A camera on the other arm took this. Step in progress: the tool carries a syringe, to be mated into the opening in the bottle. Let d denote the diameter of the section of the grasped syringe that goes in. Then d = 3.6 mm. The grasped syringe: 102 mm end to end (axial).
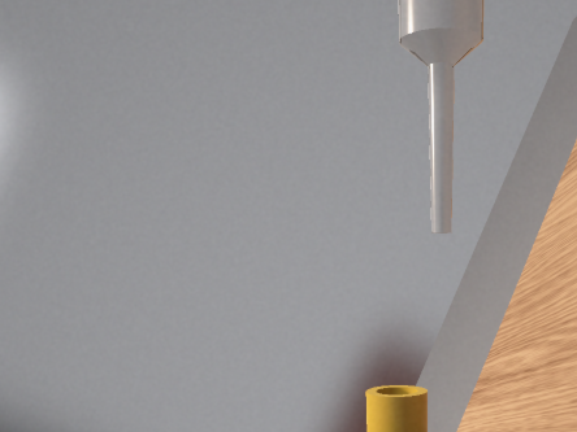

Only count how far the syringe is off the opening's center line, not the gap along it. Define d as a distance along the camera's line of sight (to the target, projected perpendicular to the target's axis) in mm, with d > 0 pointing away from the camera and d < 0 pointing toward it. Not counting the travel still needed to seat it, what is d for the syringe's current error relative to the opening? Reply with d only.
2.7
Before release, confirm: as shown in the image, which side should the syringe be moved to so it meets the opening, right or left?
Left
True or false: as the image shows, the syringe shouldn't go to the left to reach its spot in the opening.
False
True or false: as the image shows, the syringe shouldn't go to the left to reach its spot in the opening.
False
